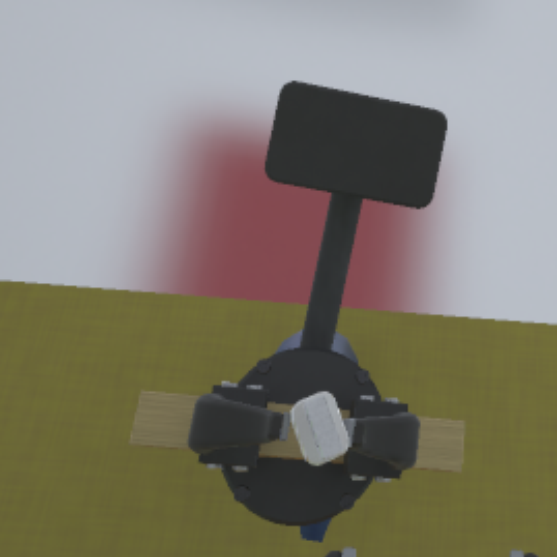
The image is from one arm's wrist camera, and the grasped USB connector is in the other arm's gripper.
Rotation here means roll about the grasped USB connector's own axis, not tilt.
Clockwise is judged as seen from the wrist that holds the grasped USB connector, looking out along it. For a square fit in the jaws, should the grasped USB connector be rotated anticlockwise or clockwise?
anticlockwise
